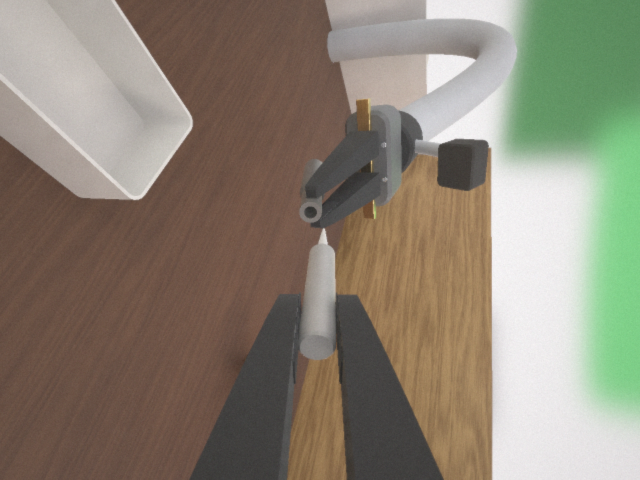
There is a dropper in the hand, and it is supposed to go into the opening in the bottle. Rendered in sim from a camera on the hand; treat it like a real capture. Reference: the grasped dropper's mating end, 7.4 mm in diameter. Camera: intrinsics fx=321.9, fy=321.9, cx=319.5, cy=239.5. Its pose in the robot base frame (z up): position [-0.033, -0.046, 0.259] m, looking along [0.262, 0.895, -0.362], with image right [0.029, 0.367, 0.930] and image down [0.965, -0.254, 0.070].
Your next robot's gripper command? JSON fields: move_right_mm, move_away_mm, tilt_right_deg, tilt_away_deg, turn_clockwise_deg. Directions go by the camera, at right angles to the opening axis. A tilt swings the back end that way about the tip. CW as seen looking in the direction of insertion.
{"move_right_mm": -9.0, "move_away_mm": 1.0, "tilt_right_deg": 2, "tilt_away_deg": 1, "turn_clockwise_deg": 0}

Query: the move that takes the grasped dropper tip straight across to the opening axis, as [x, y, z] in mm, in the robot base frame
[0.3, -3.1, -8.5]

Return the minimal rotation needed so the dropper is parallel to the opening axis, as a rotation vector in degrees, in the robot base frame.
[-2, 0, 1]

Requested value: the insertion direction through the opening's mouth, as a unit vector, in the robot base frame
[-0.21, 0.92, -0.35]

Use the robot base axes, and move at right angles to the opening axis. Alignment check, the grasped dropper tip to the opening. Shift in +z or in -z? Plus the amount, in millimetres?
-z, 8 mm
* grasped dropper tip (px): (323, 229)
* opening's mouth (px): (310, 212)
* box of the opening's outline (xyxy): [304, 206, 317, 218]
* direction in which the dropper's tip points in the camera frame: [0.04, -0.44, 0.90]
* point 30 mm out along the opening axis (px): (308, 231)
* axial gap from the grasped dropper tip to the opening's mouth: 29 mm
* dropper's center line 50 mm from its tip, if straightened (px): (324, 275)
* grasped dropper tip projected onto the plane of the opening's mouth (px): (323, 211)
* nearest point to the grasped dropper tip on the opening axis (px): (308, 230)
